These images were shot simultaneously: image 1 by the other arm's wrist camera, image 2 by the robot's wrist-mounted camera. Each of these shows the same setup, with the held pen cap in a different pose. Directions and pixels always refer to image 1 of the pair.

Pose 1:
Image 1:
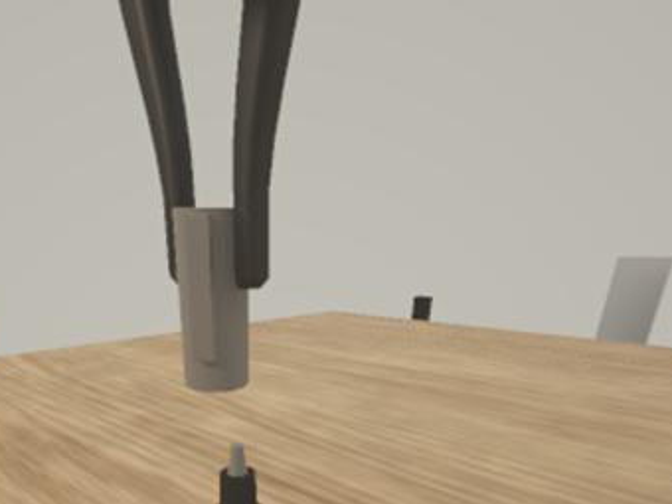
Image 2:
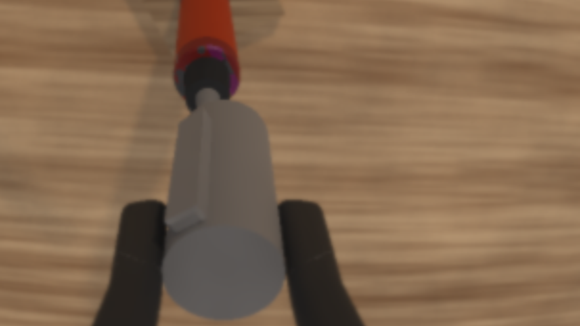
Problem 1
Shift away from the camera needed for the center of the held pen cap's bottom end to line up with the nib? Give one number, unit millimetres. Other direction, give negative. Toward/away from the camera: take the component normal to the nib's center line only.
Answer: 0

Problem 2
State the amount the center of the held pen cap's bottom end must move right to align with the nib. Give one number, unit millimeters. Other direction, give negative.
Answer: 4

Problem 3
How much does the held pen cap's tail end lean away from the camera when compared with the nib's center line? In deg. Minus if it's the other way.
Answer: -2

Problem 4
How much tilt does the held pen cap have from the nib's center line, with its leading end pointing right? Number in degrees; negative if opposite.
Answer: 0
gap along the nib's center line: 17 mm

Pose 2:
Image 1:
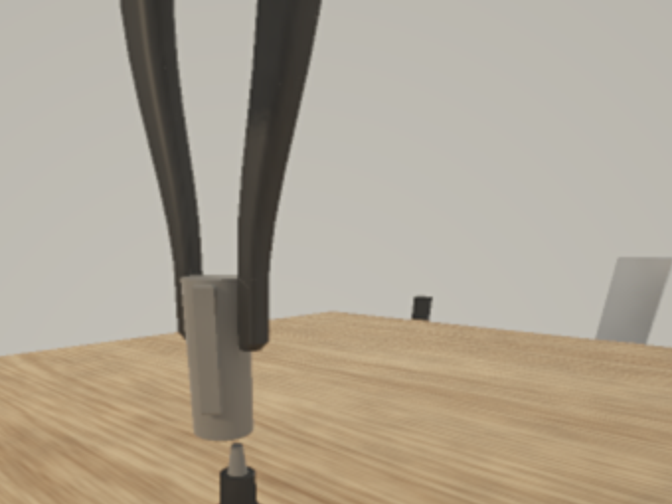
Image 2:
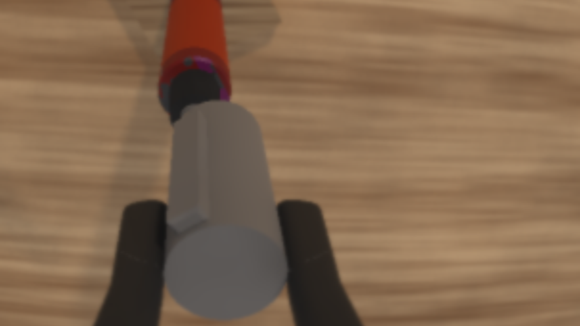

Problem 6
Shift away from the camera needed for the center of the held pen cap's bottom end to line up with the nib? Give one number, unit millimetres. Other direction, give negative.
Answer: -3

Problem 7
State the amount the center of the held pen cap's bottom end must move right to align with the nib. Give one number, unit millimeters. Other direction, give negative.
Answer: 3

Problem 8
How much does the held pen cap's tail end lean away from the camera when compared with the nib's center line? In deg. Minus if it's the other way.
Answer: -1

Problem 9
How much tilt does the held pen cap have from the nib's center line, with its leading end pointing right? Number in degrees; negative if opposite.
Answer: 1
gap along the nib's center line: 3 mm

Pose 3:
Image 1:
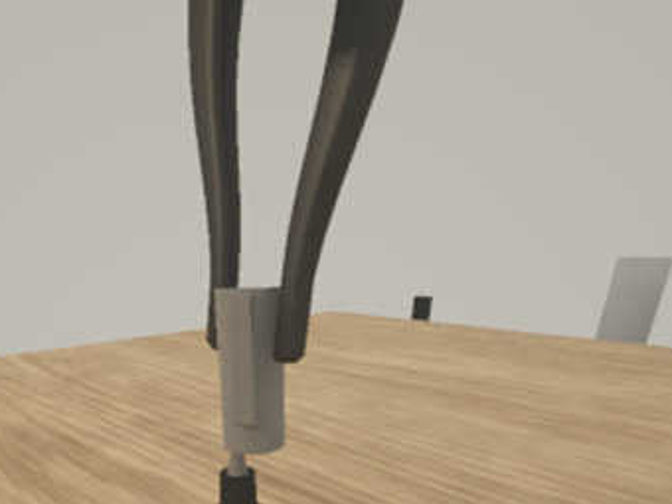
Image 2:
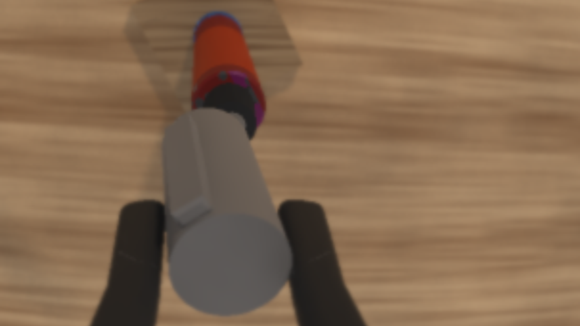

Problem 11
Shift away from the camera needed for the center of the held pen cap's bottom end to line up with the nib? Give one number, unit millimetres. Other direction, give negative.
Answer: 3

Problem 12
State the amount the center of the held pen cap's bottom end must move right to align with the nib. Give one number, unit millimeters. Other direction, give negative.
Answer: -5

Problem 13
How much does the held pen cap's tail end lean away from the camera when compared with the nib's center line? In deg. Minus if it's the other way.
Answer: 5

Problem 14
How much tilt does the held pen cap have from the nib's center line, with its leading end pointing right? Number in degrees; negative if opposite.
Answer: 1
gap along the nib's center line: 1 mm

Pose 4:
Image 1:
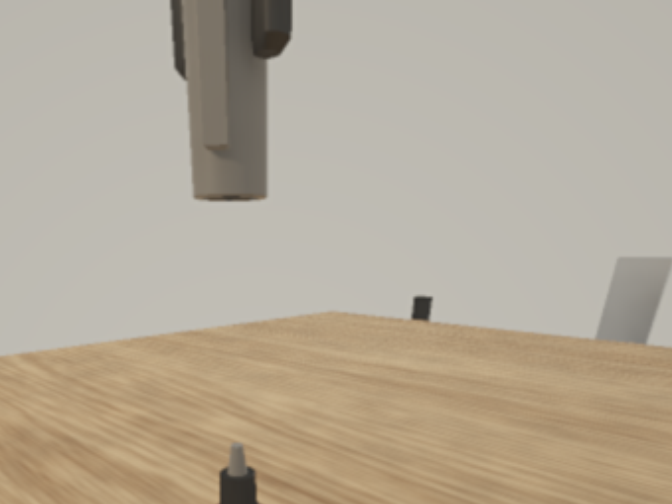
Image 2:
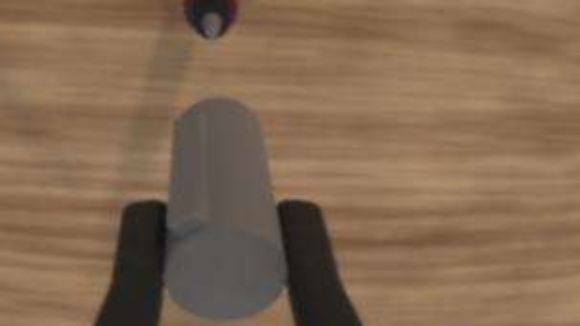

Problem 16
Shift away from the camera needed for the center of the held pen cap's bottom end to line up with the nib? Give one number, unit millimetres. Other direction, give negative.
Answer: 0

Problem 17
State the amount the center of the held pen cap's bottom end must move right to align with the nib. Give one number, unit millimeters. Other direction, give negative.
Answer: 0

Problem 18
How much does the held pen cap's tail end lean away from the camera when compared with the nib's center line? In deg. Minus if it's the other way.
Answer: 0

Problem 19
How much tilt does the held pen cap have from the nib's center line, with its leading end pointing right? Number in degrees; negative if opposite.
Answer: 0
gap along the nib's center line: 56 mm

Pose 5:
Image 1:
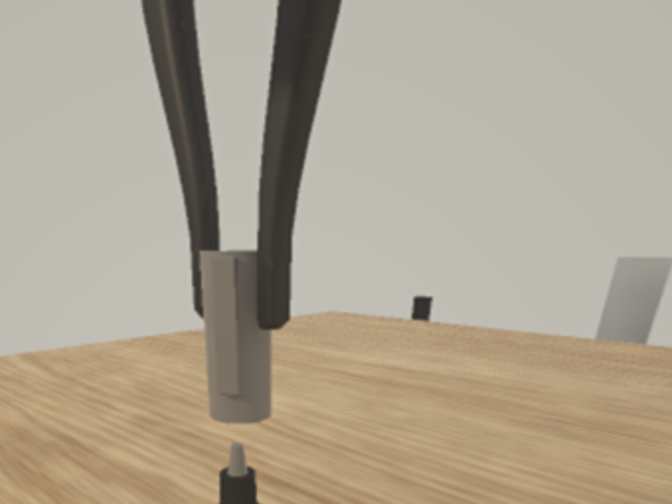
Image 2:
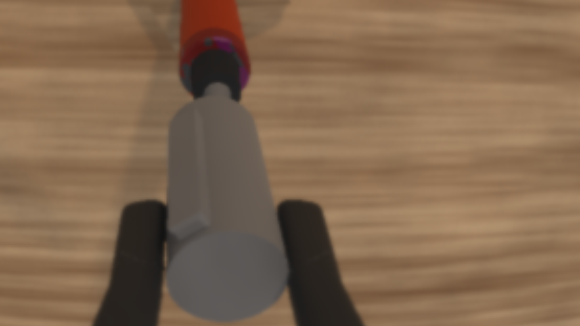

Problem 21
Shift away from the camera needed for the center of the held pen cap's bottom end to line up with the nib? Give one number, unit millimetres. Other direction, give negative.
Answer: 1

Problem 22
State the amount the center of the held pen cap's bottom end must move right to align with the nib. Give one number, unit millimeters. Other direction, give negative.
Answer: -1

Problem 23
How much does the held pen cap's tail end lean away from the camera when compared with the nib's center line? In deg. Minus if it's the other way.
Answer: 1

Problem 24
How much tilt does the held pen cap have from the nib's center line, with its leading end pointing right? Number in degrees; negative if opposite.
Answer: 0
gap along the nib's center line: 8 mm
